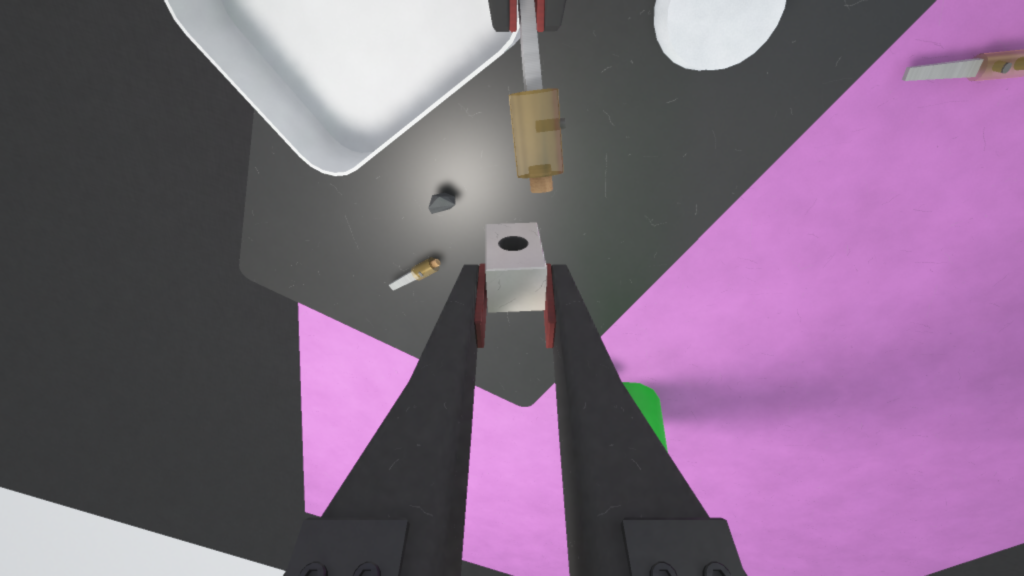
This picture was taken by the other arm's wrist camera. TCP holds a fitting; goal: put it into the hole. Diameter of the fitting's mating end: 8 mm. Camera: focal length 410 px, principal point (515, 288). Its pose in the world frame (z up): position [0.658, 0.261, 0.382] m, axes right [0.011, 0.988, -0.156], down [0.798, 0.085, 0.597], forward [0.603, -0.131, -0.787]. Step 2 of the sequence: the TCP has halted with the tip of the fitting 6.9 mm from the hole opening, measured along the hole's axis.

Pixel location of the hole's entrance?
(513, 243)

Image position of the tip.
(541, 191)

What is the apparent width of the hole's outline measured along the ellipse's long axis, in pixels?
27

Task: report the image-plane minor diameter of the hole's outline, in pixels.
14

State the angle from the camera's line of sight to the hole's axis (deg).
60

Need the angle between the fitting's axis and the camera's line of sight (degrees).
81

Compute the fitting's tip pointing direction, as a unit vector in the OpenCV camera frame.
[0.11, 0.92, 0.37]

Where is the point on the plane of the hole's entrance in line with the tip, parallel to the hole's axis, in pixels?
(541, 208)

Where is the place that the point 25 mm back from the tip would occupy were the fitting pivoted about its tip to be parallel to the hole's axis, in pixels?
(544, 117)

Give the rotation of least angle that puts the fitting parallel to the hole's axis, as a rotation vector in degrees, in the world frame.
[0, 13, -8]

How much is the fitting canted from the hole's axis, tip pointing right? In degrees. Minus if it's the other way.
6

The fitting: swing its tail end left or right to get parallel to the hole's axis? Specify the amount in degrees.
6° right

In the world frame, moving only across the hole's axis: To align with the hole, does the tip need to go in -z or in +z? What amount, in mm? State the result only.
27 mm +z

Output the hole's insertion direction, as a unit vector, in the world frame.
[1.00, 0.00, 0.02]

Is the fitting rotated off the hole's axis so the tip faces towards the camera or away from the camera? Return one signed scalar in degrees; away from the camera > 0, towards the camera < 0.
-14

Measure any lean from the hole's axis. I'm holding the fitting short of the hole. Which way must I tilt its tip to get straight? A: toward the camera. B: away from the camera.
B

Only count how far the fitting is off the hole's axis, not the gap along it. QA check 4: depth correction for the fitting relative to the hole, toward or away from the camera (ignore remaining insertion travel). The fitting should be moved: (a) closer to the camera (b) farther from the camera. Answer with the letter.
a

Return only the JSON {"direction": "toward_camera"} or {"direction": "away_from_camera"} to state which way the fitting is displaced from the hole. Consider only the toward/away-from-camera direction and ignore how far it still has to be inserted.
{"direction": "away_from_camera"}

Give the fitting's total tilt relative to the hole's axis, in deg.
16
